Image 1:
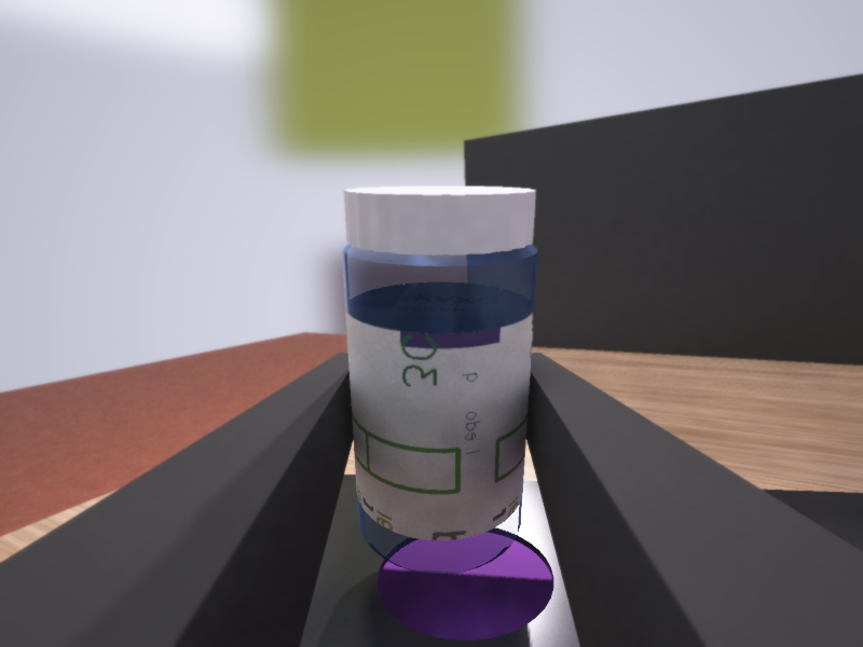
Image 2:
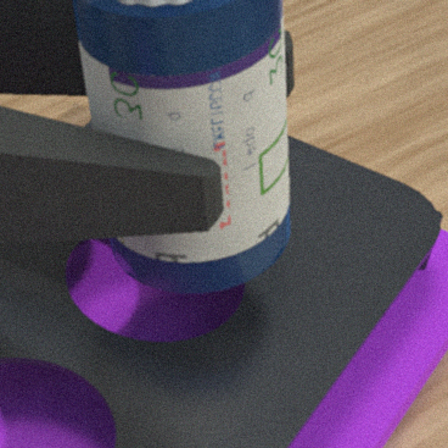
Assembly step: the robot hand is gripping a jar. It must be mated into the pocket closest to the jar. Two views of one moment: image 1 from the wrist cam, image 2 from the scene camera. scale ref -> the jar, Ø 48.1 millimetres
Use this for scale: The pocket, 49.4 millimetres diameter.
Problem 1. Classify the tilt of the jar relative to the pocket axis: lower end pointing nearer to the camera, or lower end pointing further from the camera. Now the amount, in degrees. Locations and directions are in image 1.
further, 11°
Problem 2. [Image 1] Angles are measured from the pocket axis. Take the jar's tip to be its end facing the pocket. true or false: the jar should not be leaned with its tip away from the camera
true
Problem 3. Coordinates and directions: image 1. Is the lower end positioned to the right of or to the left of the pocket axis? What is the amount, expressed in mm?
left, 6.7 mm
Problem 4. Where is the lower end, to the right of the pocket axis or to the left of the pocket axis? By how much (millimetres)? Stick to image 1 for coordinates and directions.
left, 6.7 mm
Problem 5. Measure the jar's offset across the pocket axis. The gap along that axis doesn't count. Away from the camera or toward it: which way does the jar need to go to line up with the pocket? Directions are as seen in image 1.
toward
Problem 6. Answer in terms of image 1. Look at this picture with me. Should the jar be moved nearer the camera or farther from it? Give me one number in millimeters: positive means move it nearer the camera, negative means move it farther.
+9.2 mm
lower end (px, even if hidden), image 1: [439, 514]
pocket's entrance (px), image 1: [464, 571]
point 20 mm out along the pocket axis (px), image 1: [462, 504]
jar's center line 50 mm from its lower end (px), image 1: [439, 359]
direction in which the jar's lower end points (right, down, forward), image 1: [0.00, 0.96, 0.29]
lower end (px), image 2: [200, 239]
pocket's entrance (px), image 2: [155, 277]
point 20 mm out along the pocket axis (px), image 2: [162, 220]
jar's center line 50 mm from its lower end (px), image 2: [184, 76]
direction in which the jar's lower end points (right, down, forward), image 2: [0.14, 0.66, 0.74]
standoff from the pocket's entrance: 12.3 mm
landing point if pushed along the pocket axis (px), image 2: [195, 272]
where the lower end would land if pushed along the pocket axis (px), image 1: [441, 552]
